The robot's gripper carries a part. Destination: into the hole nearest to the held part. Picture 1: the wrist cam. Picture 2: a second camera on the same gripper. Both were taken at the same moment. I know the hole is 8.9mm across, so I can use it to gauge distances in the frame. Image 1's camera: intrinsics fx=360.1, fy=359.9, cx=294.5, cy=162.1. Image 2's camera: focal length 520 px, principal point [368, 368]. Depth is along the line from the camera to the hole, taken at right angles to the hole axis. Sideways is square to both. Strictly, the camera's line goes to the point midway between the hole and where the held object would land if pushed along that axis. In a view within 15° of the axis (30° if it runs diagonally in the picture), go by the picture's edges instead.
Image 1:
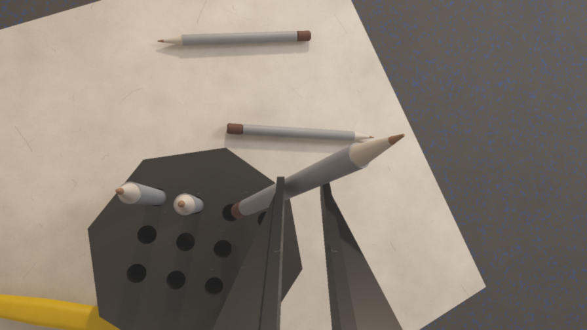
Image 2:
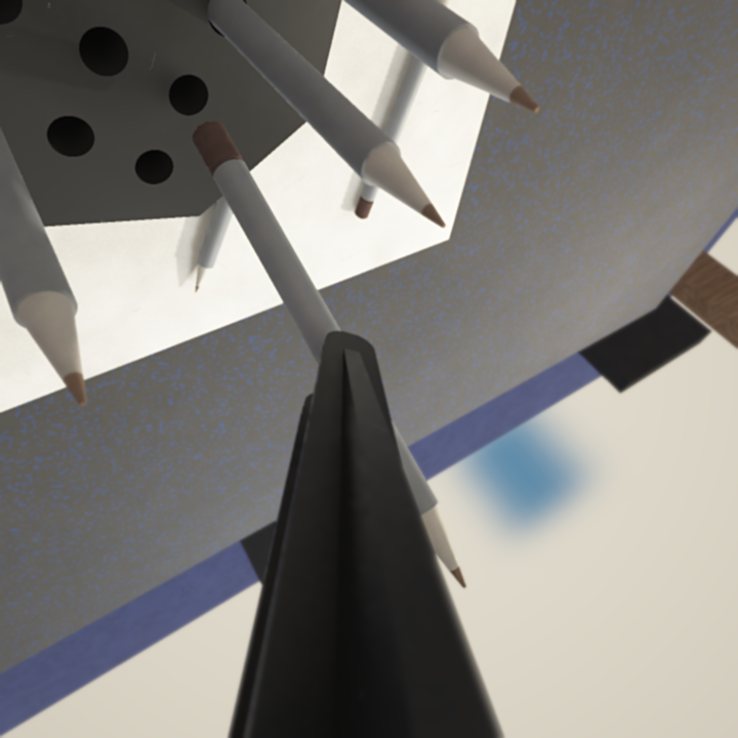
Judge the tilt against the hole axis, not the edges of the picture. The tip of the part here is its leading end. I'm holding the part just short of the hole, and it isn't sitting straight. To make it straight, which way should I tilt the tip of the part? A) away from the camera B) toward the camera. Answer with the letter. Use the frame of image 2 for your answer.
A
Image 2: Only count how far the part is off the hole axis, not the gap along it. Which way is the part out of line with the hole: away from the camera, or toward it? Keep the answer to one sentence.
It is out of line away from the camera.
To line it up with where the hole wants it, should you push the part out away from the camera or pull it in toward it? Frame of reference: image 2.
Pull in
